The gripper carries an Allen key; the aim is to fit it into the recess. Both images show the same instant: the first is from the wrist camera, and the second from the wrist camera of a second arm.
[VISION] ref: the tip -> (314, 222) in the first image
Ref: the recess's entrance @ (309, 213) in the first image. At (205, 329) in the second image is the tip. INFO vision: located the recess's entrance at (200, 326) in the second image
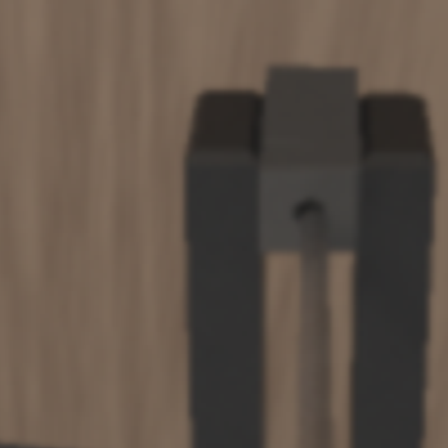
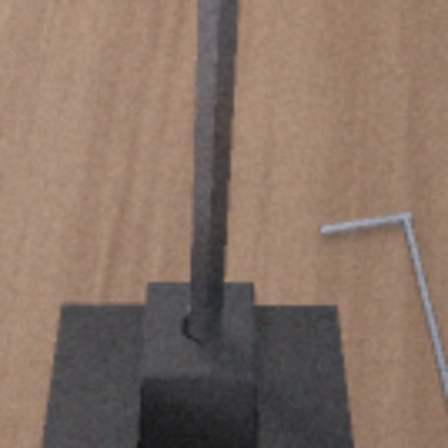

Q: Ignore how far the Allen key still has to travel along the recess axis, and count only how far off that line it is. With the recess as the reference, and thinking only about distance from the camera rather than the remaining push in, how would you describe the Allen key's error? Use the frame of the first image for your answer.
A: Further from the camera than the target

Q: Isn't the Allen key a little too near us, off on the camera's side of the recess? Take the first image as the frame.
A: No

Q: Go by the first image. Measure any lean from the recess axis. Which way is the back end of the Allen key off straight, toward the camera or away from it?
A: Toward the camera, by 4°.

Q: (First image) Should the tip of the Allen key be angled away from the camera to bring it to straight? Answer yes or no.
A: no
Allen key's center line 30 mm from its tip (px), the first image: (315, 374)
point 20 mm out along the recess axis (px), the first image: (308, 320)
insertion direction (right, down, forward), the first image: [-0.04, -0.57, 0.82]
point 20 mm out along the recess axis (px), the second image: (203, 197)
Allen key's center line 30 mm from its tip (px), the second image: (214, 103)
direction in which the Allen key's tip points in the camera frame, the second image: [-0.05, 0.78, 0.63]
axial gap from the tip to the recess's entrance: 0.7 mm
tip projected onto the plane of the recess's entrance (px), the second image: (205, 333)
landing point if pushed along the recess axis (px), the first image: (314, 219)

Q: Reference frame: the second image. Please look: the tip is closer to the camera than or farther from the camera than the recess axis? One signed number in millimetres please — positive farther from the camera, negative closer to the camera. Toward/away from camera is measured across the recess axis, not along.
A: -0.9

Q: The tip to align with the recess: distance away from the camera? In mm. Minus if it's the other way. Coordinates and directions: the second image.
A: 0.9
